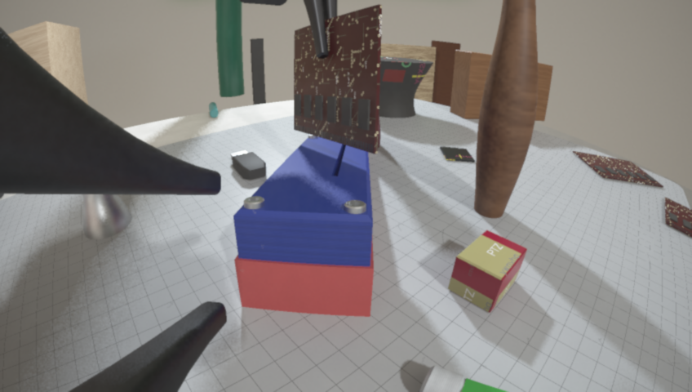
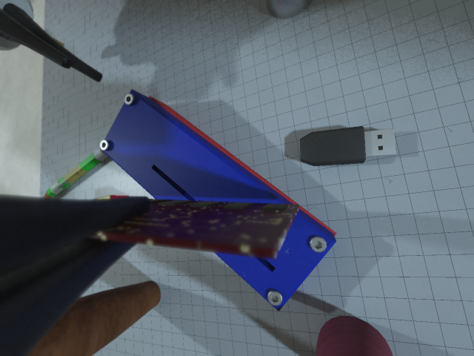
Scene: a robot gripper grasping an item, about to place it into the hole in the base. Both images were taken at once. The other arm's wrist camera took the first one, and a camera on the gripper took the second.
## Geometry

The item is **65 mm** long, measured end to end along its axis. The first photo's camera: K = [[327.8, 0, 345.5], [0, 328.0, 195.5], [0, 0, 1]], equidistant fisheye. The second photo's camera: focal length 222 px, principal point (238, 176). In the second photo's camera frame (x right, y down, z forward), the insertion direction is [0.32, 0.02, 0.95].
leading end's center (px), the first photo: (327, 139)
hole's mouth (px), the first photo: (341, 154)
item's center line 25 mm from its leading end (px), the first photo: (327, 92)
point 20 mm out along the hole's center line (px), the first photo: (342, 117)
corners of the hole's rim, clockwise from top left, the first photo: (343, 140), (347, 140), (338, 175), (331, 175)
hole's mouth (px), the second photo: (207, 213)
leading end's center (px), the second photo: (208, 202)
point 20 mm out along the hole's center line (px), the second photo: (186, 219)
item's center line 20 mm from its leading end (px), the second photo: (185, 207)
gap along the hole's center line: 0.0080 m
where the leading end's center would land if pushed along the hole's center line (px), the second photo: (215, 201)
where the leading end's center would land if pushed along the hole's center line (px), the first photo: (327, 153)
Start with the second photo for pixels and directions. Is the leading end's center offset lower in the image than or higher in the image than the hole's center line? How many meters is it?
higher, 0.0049 m
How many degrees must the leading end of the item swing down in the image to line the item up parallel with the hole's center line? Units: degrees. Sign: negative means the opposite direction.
0
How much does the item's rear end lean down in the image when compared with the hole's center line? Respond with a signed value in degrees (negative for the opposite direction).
0
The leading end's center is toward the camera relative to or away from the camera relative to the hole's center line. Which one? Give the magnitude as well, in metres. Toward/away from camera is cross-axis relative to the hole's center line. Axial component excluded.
toward, 0.0060 m
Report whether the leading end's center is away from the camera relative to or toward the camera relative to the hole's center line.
toward
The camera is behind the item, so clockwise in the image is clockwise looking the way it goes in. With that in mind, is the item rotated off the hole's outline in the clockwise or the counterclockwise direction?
It's rotated off in the counterclockwise direction.
